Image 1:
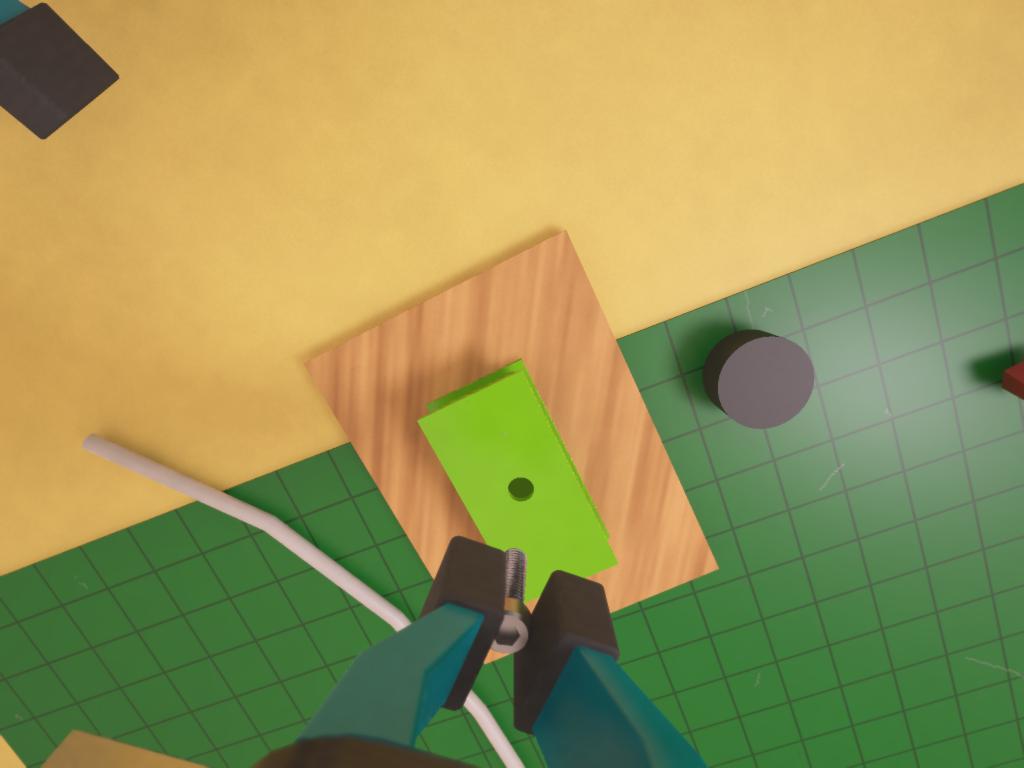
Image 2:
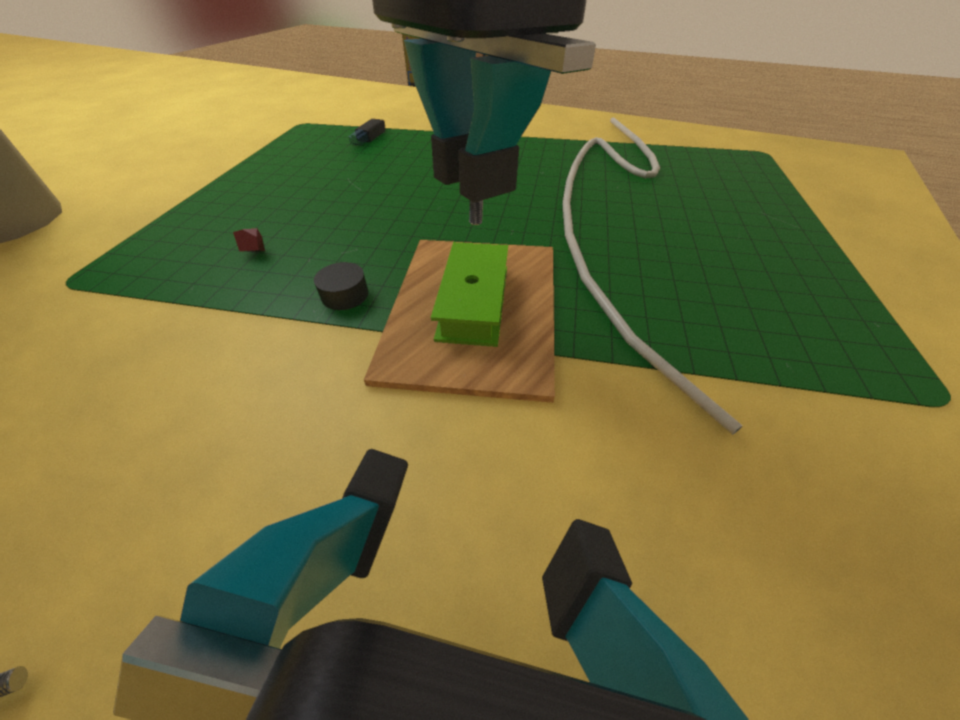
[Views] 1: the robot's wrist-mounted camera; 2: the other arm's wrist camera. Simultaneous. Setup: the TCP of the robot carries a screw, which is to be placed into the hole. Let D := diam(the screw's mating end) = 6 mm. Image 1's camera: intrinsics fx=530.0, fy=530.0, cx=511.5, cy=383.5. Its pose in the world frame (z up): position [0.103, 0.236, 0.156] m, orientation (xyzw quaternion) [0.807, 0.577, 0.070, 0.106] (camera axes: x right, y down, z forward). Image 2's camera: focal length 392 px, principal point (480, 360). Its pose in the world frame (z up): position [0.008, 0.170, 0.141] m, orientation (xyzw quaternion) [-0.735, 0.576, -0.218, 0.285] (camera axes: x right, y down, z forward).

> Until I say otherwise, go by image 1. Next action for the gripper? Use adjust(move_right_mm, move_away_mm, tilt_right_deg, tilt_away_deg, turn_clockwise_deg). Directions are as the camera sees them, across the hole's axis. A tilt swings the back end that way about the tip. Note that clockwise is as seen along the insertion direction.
adjust(1.7, -2.0, 3, 1, 0)
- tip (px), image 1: (514, 559)
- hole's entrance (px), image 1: (520, 489)
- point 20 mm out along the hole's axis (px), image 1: (521, 525)
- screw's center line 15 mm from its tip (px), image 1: (509, 601)
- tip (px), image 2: (475, 221)
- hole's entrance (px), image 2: (471, 279)
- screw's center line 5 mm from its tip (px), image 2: (476, 211)
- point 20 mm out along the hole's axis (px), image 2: (470, 244)
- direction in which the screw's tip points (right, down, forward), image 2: [-0.03, 0.64, 0.77]
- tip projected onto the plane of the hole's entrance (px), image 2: (476, 278)
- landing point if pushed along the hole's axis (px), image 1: (514, 495)
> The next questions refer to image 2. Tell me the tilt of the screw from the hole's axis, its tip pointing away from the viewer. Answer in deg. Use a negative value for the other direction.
+2
